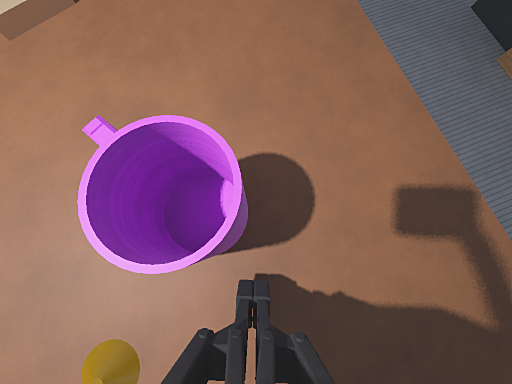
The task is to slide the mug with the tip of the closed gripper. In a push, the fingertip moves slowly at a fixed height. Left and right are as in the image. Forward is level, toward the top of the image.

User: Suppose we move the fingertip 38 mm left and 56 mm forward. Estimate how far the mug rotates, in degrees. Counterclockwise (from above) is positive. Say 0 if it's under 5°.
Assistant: 0
